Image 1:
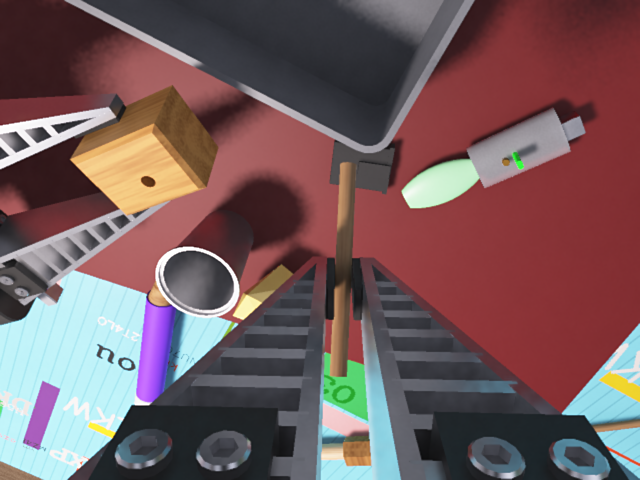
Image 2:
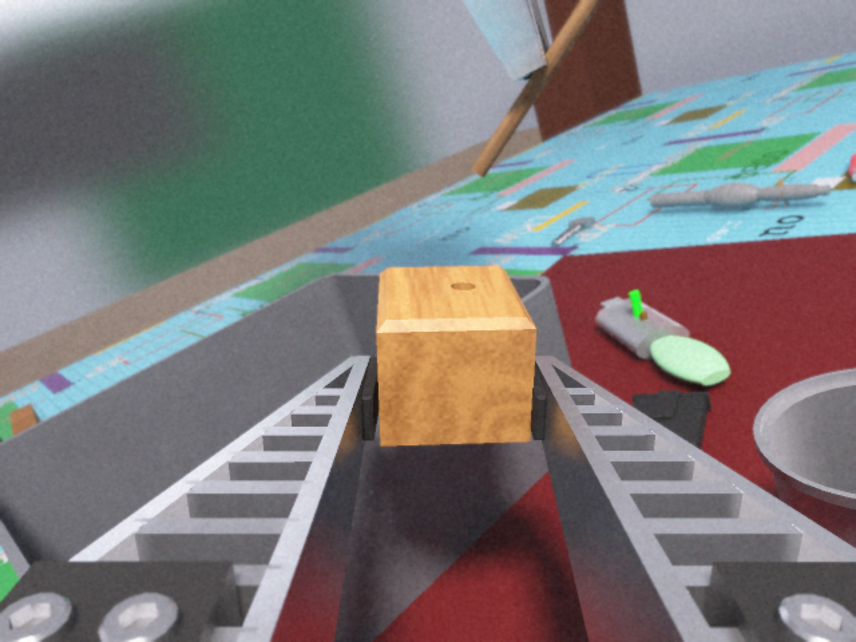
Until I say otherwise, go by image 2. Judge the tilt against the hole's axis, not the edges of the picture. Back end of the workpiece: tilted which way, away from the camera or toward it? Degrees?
Toward the camera, 13°

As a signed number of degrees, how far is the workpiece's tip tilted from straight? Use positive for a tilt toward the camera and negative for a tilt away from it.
-13°

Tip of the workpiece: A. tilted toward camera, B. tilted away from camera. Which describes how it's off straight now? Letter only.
B

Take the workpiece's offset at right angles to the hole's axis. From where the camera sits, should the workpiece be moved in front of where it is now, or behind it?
in front

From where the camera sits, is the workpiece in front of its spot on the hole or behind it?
behind

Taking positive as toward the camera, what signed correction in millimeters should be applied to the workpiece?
+66.1 mm

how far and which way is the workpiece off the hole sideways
2.9 mm right

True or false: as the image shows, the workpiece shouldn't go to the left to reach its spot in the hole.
False

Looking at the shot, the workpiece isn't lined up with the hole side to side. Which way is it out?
Right

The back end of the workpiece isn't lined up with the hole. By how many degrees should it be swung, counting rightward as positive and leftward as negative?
-31°

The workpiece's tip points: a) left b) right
a
